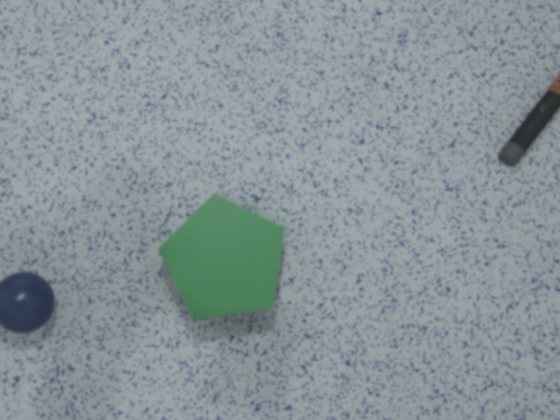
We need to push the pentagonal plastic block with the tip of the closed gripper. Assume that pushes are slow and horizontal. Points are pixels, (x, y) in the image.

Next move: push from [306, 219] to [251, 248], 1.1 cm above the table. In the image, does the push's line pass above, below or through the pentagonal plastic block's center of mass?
Through it

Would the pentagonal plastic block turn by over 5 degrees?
No.
